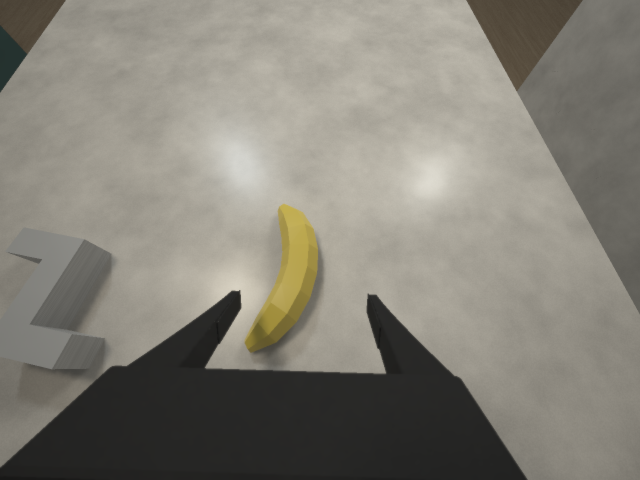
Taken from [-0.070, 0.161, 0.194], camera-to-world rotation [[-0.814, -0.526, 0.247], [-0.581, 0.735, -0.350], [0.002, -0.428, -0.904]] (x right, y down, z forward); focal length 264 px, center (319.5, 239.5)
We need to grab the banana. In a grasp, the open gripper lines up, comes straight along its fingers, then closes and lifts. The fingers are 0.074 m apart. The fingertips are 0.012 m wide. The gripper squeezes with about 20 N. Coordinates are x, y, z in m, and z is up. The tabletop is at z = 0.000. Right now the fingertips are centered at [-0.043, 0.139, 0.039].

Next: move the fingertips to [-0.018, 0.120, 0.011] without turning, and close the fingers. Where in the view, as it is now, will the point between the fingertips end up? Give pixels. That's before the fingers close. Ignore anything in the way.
[293, 268]

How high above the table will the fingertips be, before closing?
0.011 m

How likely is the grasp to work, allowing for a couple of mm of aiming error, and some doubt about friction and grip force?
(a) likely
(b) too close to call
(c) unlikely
a

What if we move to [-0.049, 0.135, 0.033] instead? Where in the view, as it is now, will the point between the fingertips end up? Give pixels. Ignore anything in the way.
[315, 303]

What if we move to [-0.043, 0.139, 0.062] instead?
[301, 290]
